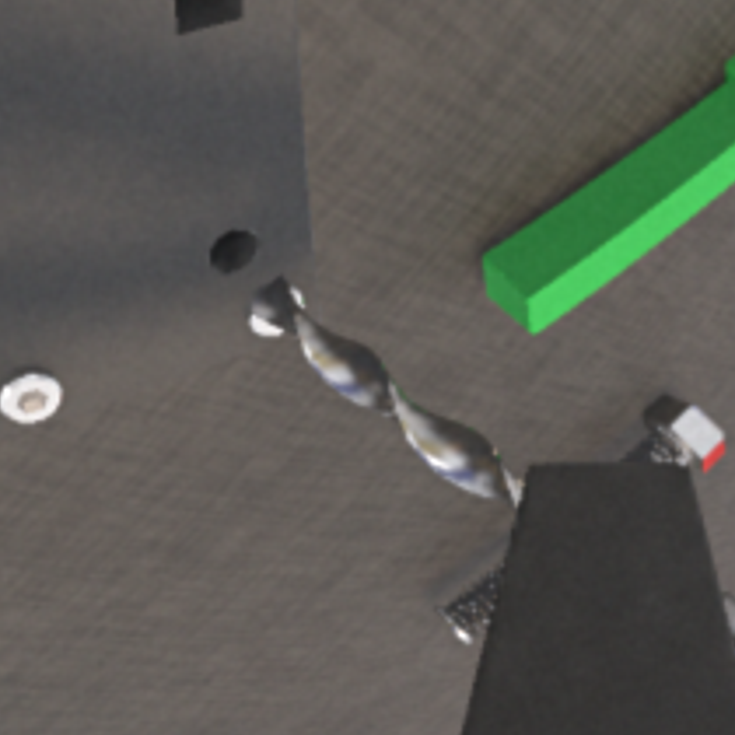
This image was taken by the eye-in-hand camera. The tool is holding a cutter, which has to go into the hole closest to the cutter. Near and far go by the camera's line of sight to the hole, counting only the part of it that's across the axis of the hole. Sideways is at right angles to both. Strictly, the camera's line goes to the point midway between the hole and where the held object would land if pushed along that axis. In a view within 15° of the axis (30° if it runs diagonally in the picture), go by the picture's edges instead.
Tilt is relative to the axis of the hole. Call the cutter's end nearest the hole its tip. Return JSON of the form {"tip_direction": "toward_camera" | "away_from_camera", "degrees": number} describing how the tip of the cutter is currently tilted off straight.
{"tip_direction": "toward_camera", "degrees": 9}

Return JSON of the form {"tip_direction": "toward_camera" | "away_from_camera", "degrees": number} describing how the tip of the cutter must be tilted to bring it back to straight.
{"tip_direction": "away_from_camera", "degrees": 9}

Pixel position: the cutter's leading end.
(268, 295)

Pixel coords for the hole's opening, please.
(235, 252)

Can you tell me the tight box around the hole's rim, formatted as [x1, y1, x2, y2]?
[210, 230, 259, 274]

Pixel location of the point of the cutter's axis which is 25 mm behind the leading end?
(493, 478)

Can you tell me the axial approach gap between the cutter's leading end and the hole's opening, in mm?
6.3 mm

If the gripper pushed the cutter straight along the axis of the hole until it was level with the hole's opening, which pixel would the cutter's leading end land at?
(230, 255)

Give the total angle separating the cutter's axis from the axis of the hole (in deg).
9°
